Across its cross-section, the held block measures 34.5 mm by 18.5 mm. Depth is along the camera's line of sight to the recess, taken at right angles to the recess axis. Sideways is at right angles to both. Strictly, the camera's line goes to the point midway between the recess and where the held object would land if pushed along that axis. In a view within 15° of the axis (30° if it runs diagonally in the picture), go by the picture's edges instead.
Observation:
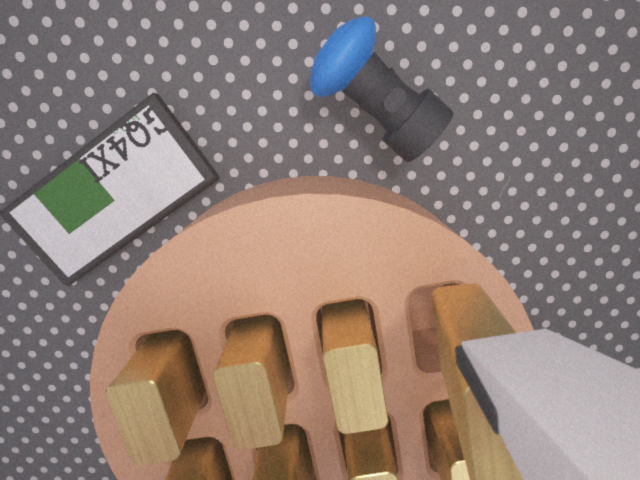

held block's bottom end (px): (461, 329)
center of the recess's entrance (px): (442, 332)
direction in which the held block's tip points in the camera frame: [0.16, -0.18, 0.97]
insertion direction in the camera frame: [-0.01, -0.28, 0.96]
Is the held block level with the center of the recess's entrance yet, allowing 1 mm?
no
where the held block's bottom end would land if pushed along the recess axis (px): (449, 312)
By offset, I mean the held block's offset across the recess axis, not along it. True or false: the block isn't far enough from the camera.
True
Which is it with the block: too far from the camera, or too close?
Too close to the camera, 5.9 mm.
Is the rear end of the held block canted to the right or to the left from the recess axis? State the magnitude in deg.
5.0° left
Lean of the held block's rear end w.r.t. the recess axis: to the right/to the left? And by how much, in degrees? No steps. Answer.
5.0° left
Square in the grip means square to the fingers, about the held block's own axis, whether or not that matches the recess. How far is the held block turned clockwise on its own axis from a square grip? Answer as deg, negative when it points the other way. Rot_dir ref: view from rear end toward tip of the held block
-0.5
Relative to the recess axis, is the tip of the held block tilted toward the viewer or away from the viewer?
away
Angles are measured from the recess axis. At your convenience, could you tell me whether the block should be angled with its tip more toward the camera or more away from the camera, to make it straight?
Toward
